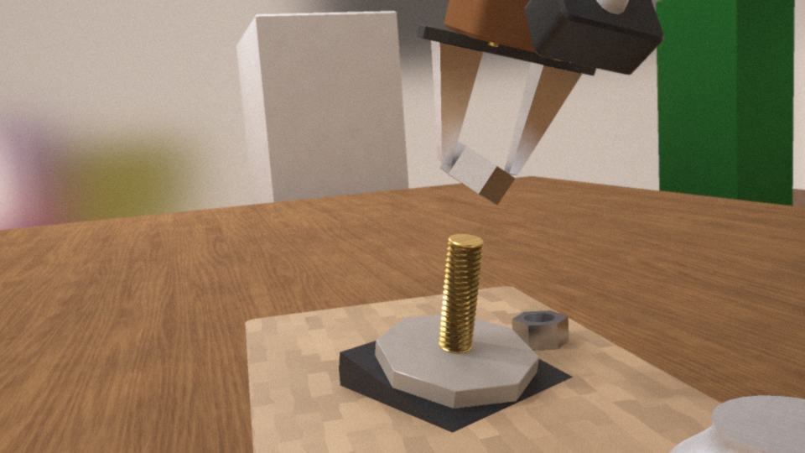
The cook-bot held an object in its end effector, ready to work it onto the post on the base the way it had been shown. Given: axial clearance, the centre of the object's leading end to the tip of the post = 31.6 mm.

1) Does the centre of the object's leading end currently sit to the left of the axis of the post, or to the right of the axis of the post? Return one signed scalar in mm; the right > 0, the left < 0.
-2.0

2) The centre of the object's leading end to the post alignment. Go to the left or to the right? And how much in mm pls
Right, 2.0 mm

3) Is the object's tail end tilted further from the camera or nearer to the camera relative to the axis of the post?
Further

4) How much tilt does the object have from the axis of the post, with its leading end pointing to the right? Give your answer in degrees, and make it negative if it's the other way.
-27

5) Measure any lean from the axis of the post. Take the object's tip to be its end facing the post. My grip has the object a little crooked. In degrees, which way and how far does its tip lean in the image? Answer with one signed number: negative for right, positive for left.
27°

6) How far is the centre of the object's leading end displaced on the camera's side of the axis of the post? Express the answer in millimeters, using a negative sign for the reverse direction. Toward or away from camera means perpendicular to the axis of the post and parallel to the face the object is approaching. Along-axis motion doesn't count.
+6.2

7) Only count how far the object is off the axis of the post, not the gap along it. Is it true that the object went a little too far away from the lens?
No

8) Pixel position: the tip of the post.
(466, 239)

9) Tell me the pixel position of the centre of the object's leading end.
(468, 186)

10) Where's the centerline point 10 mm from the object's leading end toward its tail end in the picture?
(478, 170)

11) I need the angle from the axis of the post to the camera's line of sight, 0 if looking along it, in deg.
71 degrees

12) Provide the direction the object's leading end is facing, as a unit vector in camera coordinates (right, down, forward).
[-0.54, 0.83, 0.12]

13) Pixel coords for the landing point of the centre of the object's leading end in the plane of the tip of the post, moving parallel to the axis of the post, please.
(462, 242)
